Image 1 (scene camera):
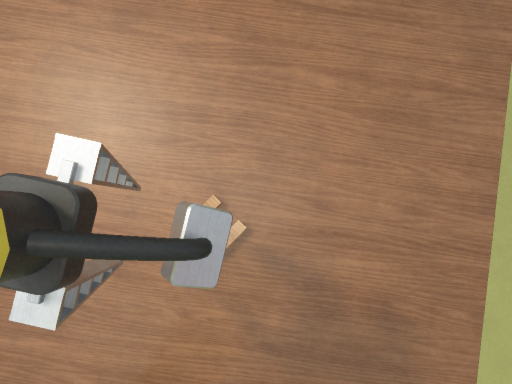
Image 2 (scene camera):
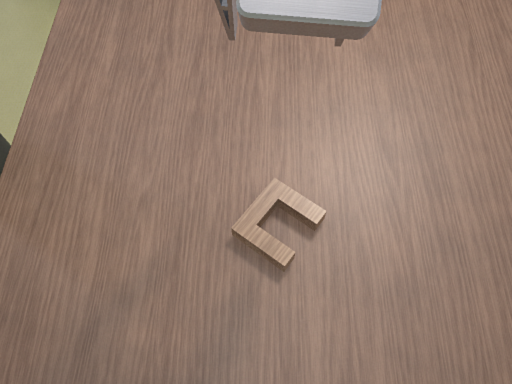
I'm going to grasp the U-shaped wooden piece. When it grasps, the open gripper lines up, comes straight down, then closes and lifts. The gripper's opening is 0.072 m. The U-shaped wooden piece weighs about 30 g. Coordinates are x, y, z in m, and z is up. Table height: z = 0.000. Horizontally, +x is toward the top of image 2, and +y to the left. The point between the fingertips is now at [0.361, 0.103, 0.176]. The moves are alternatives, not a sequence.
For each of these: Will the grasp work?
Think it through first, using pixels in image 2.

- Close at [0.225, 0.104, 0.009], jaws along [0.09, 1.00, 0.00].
Open fingertips: [240, 279] and [318, 286]
Their height above the table: 0.009 m
Way in: clear.
Between the pads: nothing. They close 0.005 m to the side of it.
Answer: No

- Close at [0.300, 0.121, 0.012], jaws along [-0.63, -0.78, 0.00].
Open fingertips: [233, 188] and [289, 229]
Their height above the table: 0.012 m
Way in: clear.
The fingers overlap it by 0.006 m from their tips.
Width at the pads: 0.017 m
Once gripped, the pads press on it head-on.
Weight: about 30 g
Center of mass: [274, 220], 0.018 m horizontally from the middle of where it's gripped
The pads can hold that.
Answer: Yes

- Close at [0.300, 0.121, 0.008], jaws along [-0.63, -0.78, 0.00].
Open fingertips: [233, 190] and [289, 230]
Their height above the table: 0.008 m
Way in: clear.
The fingers overlap it by 0.010 m from their tips.
Width at the pads: 0.017 m
Once gripped, the pads press on it head-on.
Weight: about 30 g
Center of mass: [274, 220], 0.019 m horizontally from the middle of where it's gripped
The pads can hold that.
Answer: Yes

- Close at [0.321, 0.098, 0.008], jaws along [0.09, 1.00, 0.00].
Open fingertips: [248, 189] and [318, 194]
Their height above the table: 0.008 m
Way in: clear.
The fingers overlap it by 0.010 m from their tips.
They meet a corner or a slope.
That's too steep for friction to hold.
Answer: No

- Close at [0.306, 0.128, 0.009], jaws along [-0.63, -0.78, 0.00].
Open fingertips: [226, 185] and [281, 225]
Their height above the table: 0.009 m
Way in: clear.
The fingers overlap it by 0.009 m from their tips.
Width at the pads: 0.017 m
Once gripped, the pads press on it head-on.
Weight: about 30 g
Center of mass: [274, 220], 0.018 m horizontally from the middle of where it's gripped
The pads can hold that.
Answer: Yes

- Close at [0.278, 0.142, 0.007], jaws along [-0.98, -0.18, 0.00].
Open fingertips: [233, 199] and [245, 265]
Their height above the table: 0.007 m
Way in: clear.
The fingers overlap it by 0.011 m from their tips.
They meet a corner or a slope.
That's too steep for friction to hold.
Answer: No

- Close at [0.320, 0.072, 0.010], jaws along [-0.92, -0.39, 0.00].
Open fingertips: [292, 164] and [324, 220]
Their height above the table: 0.010 m
Way in: a finger hits the U-shaped wooden piece at [318, 222].
Answer: No

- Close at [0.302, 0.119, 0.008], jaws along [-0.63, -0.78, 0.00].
Open fingertips: [234, 188] and [290, 228]
Their height above the table: 0.008 m
Way in: clear.
The fingers overlap it by 0.010 m from their tips.
Width at the pads: 0.017 m
Once gripped, the pads press on it head-on.
Weight: about 30 g
Center of mass: [274, 220], 0.019 m horizontally from the middle of where it's gripped
The pads can hold that.
Answer: Yes
